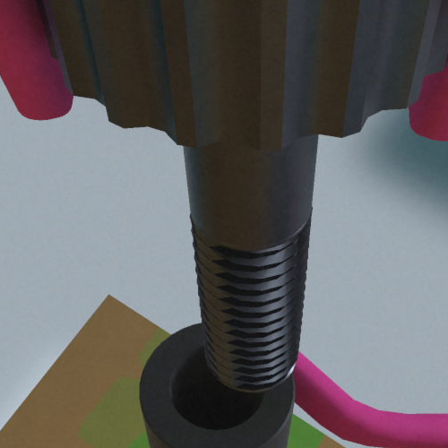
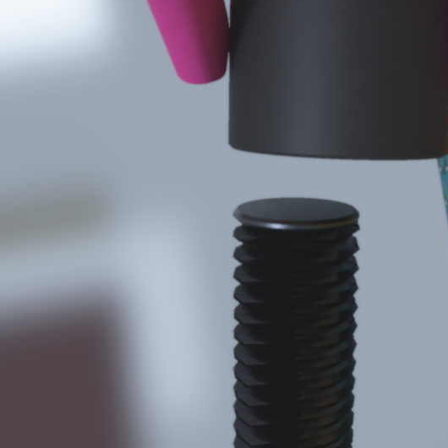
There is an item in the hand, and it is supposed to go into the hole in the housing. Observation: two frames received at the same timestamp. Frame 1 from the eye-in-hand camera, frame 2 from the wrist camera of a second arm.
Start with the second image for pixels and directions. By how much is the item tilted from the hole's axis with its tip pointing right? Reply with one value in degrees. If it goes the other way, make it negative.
-1
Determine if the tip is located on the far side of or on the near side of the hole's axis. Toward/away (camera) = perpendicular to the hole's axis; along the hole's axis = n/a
Near side
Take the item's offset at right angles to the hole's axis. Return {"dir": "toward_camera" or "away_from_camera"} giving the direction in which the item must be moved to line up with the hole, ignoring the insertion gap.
{"dir": "away_from_camera"}
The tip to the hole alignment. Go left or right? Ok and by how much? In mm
5 mm right
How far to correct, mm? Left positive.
-5 mm
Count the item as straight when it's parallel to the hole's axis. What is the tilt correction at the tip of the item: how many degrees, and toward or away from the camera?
2° away from the camera
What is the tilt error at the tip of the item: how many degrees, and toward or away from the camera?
2° toward the camera
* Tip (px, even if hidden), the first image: (251, 354)
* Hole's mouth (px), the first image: (217, 384)
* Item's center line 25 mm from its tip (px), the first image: (250, 261)
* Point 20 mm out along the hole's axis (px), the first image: (215, 321)
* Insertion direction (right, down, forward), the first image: [0.00, 0.64, 0.77]
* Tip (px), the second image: (296, 207)
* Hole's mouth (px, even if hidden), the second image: (338, 150)
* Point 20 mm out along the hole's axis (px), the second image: (332, 301)
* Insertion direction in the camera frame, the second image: [0.04, -0.98, -0.17]
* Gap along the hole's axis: 7 mm
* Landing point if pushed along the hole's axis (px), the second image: (298, 151)
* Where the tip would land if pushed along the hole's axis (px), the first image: (250, 374)
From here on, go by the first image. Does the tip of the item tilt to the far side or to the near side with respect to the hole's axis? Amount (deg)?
0°
